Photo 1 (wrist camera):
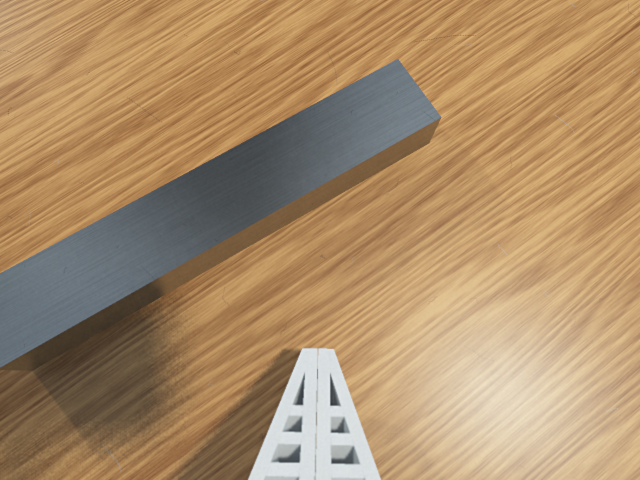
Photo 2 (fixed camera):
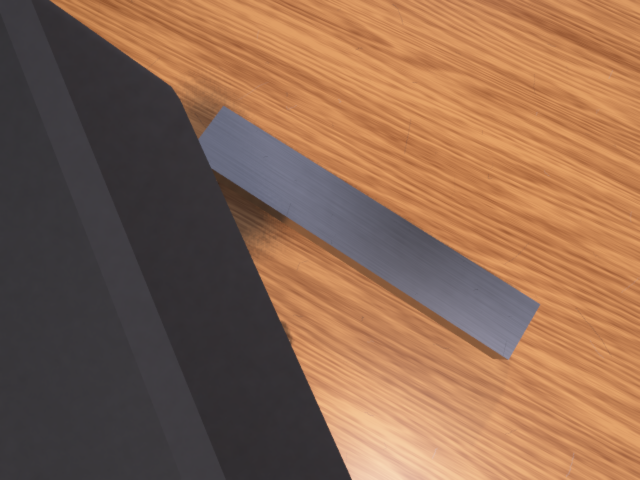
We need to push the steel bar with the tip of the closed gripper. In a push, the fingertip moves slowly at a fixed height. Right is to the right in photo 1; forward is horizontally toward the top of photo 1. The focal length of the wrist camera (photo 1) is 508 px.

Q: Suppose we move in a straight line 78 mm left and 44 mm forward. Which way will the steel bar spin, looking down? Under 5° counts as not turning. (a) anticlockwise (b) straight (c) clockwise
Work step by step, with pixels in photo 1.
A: The push goes from [317, 365] to [79, 225].
In photo 1, it goes mostly left.
The center of mass is at [220, 210].
The push's line passes below the center of mass.
Pushing left, below the center of mass, turns it clockwise.
Answer: c
